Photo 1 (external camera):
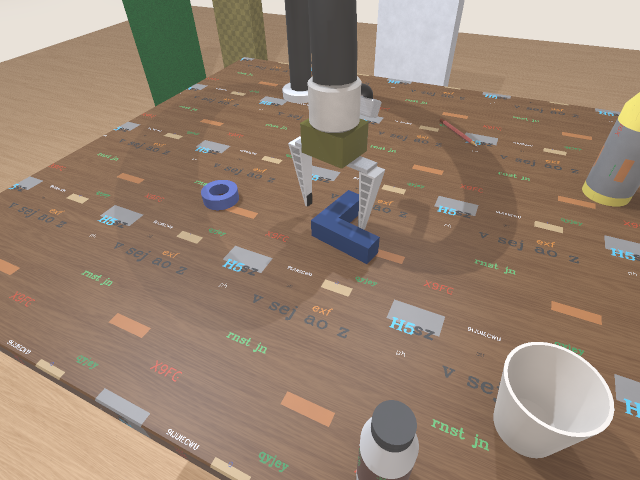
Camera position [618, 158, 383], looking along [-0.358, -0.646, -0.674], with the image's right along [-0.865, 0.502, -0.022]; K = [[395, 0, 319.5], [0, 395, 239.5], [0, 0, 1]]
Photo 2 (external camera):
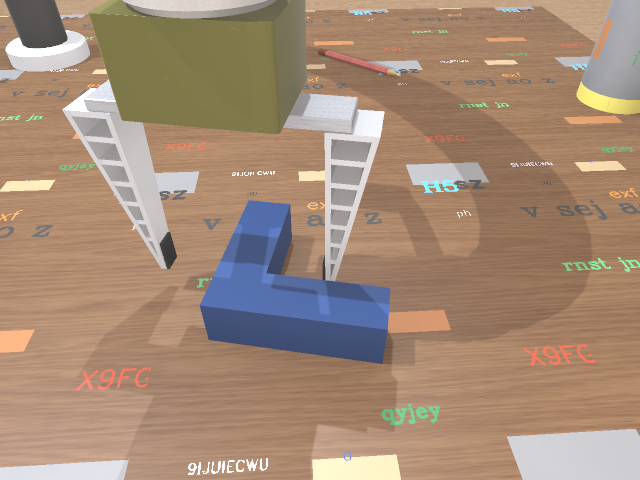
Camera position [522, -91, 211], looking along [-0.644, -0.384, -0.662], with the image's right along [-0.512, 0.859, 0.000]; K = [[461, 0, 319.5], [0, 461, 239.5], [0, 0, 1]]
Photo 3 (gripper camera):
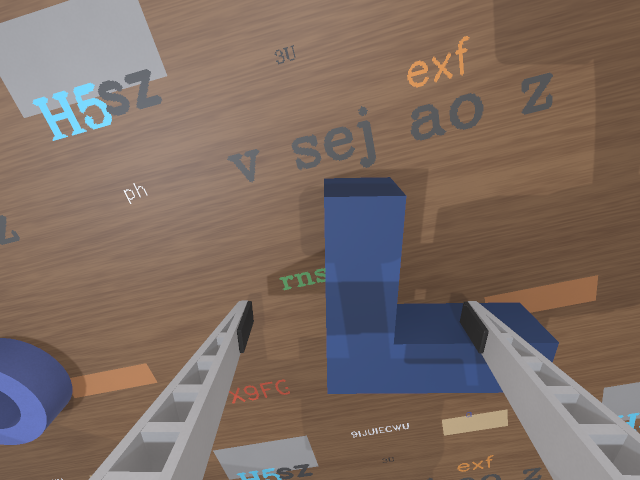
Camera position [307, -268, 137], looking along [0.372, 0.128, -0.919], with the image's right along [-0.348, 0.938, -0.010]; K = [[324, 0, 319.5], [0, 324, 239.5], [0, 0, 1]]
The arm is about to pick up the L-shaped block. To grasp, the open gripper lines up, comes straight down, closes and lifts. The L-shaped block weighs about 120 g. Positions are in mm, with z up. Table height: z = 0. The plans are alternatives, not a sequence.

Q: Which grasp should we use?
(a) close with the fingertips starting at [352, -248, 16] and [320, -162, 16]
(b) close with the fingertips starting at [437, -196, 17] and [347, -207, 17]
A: (b)

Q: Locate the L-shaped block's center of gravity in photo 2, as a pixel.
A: [280, 287]

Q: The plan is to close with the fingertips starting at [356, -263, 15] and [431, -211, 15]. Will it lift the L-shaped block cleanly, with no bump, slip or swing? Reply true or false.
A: false

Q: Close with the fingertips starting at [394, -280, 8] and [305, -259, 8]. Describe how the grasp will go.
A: The fingers miss it, and close on air.

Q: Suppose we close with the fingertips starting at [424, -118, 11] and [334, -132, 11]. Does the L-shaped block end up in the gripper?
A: No

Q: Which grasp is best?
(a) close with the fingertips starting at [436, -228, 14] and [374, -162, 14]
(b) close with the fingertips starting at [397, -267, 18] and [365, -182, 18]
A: (b)

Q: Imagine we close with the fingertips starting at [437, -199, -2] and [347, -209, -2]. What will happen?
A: A finger hits the table on the way in.
